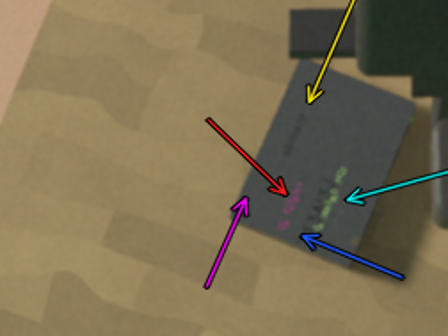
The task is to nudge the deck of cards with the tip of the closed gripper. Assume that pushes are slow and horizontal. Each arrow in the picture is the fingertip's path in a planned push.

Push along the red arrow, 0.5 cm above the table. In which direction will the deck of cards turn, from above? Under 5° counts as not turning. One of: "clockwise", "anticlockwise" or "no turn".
anticlockwise
